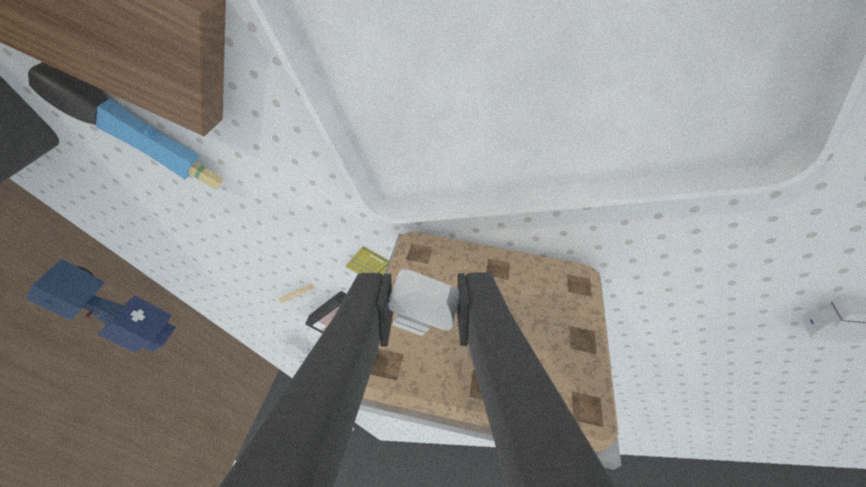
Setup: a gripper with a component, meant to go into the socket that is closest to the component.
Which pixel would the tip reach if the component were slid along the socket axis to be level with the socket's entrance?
(409, 356)

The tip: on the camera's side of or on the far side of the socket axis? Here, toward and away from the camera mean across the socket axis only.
far side

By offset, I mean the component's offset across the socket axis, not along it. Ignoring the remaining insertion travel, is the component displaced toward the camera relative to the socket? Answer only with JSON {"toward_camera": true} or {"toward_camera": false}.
{"toward_camera": false}

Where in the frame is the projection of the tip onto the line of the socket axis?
(385, 324)

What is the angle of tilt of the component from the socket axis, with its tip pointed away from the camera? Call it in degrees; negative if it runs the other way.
15

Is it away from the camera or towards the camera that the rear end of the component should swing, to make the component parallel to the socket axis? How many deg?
15° away

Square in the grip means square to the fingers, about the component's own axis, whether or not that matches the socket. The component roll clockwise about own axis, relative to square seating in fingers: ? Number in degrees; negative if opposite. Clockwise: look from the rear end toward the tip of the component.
17

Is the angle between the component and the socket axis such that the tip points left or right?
left

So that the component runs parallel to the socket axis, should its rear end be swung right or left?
left

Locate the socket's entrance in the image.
(386, 364)

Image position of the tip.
(411, 316)

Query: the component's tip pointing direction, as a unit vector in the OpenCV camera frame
[-0.27, 0.44, 0.86]

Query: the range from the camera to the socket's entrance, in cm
16.0 cm

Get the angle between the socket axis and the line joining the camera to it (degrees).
25

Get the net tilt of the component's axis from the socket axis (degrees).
19
